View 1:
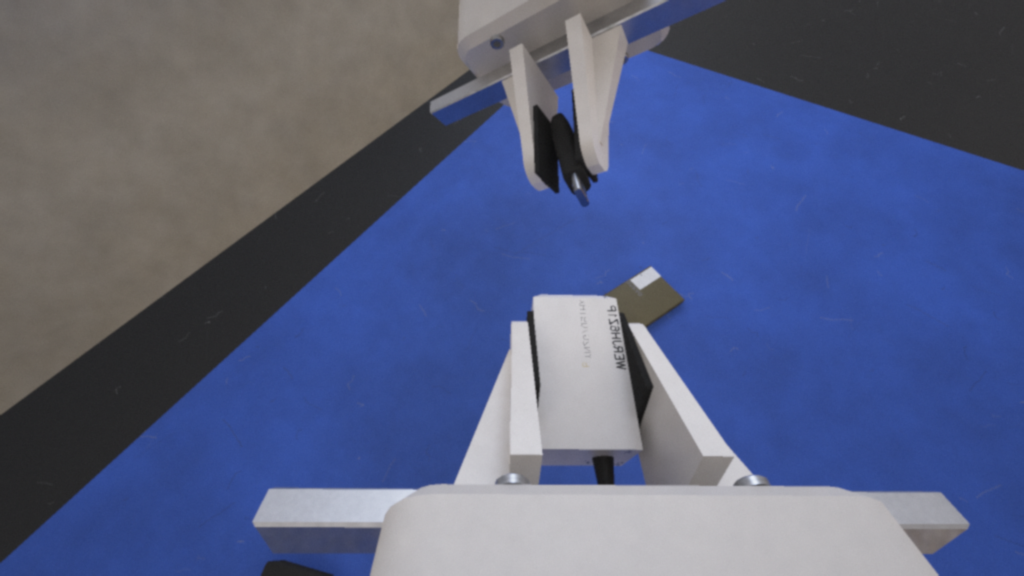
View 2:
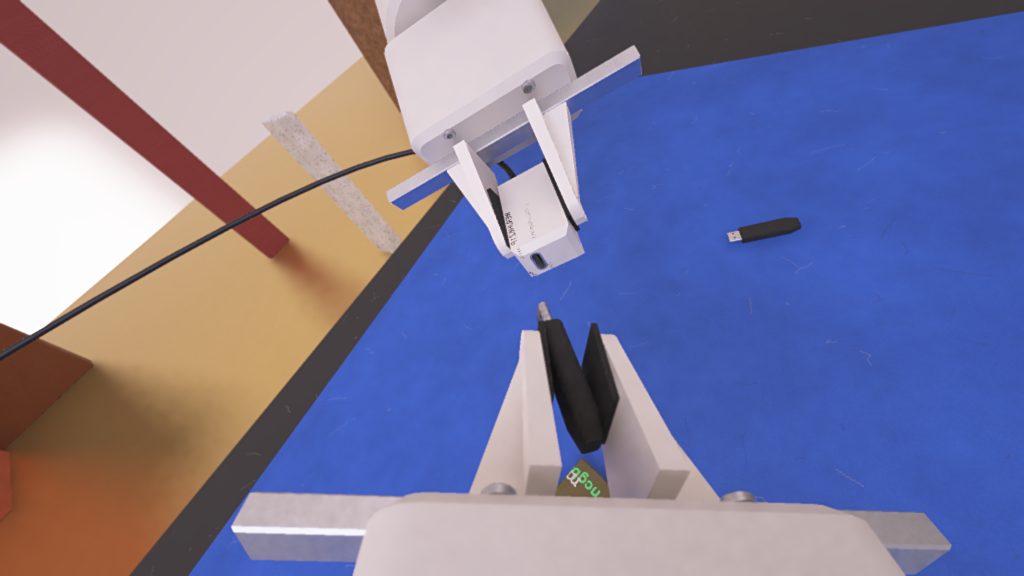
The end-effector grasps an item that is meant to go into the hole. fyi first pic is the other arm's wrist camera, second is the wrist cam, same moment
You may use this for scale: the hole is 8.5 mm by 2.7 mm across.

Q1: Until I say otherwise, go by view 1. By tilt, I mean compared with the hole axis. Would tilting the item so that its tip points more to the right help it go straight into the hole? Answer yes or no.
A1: no
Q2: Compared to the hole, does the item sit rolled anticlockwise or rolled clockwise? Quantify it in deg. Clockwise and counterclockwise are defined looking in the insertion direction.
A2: clockwise, 31°
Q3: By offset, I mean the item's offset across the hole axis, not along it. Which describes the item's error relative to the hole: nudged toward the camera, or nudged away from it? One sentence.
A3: It's nudged toward the camera.
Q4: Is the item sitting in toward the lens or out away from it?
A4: in
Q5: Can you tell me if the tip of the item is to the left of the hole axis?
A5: no
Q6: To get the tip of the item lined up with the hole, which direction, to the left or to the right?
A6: left
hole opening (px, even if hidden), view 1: [584, 307]
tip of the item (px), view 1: [582, 198]
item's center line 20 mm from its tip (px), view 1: [569, 155]
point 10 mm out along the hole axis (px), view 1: [580, 277]
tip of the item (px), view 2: [540, 310]
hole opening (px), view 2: [539, 261]
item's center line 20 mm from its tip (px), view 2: [564, 372]
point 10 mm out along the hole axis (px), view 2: [544, 282]
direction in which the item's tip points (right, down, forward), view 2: [-0.24, -0.73, 0.64]
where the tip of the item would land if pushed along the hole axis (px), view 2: [523, 239]
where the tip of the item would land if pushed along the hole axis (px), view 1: [593, 280]
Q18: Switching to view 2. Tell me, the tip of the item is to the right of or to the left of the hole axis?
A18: left
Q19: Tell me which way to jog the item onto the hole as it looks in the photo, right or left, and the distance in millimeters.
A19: Right, 3.4 millimeters
